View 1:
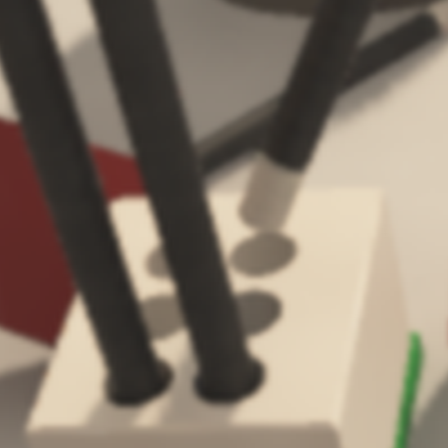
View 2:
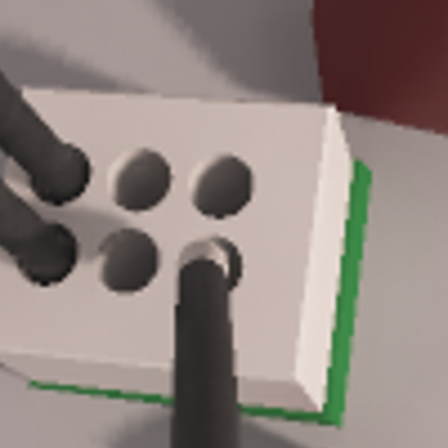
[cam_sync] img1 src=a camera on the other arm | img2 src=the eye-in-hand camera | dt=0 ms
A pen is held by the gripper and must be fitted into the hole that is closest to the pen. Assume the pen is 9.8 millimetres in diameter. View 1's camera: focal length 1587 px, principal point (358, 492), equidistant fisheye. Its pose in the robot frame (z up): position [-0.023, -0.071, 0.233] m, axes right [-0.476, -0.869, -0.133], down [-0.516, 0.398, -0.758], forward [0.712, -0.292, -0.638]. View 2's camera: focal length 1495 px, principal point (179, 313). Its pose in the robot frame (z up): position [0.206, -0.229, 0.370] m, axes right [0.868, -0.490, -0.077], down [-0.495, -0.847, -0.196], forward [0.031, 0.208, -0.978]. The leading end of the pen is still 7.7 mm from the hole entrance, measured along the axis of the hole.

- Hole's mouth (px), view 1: (263, 254)
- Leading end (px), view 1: (259, 222)
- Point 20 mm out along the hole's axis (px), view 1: (242, 171)
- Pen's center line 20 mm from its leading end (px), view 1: (295, 132)
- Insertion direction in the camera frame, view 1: [0.15, 0.67, 0.73]
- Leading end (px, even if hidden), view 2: (202, 262)
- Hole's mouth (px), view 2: (209, 268)
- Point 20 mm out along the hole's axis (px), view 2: (189, 243)
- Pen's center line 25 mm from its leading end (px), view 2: (203, 299)
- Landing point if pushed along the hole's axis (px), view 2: (209, 271)
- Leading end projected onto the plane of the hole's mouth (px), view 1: (266, 253)
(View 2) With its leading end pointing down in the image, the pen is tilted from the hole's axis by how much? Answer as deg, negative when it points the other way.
-30
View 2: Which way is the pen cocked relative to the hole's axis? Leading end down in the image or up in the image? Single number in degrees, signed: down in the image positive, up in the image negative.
-30
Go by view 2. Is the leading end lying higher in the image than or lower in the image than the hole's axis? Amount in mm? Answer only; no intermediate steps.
0.7 mm lower
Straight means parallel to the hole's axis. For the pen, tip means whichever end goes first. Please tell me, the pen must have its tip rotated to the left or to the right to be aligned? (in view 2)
To the right.
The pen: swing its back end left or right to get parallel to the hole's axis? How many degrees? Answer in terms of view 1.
31° left
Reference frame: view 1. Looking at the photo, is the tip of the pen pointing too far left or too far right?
It's pointing too far left.
